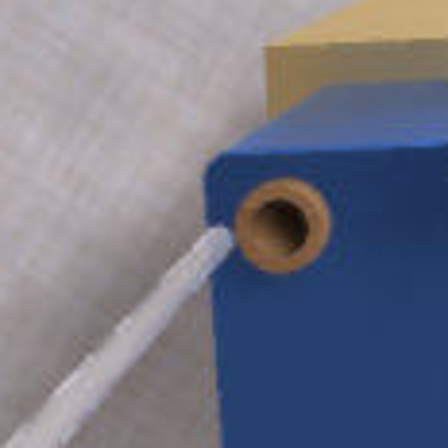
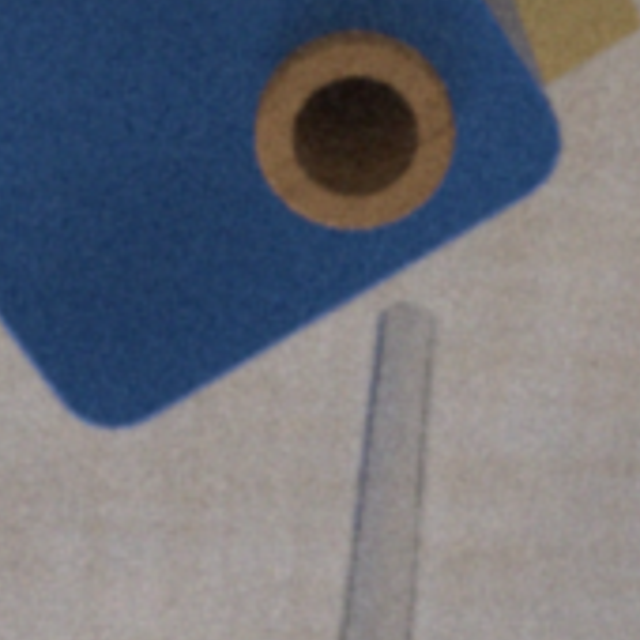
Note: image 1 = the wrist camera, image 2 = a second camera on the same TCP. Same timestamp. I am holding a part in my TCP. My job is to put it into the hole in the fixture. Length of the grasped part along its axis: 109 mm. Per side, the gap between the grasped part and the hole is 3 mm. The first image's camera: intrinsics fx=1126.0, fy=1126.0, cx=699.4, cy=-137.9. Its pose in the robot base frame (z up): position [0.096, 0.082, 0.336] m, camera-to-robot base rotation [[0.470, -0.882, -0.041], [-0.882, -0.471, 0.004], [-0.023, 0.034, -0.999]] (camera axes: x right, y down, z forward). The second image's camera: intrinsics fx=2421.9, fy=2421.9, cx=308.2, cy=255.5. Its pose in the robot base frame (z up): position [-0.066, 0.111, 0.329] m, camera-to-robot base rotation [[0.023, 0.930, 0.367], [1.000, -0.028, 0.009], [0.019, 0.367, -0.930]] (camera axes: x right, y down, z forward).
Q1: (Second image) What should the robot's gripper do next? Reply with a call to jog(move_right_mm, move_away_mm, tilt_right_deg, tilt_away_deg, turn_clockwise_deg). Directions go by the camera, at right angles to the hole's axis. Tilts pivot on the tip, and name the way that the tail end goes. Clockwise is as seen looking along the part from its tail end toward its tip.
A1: jog(-2.1, -6.8, 6, -2, 0)
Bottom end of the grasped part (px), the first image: [219, 240]
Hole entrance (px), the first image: [278, 228]
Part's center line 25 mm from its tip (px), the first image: [155, 311]
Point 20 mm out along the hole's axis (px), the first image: [228, 274]
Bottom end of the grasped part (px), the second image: [407, 327]
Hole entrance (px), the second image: [355, 136]
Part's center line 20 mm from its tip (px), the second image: [393, 462]
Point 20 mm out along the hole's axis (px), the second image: [365, 224]
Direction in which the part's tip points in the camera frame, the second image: [0.08, -0.41, 0.91]
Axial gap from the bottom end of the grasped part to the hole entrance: 24.3 mm
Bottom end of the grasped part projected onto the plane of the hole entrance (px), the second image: [390, 210]
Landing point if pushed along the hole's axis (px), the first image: [281, 189]
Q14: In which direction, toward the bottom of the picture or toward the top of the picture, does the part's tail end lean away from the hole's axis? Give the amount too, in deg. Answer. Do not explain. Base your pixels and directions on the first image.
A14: 0°
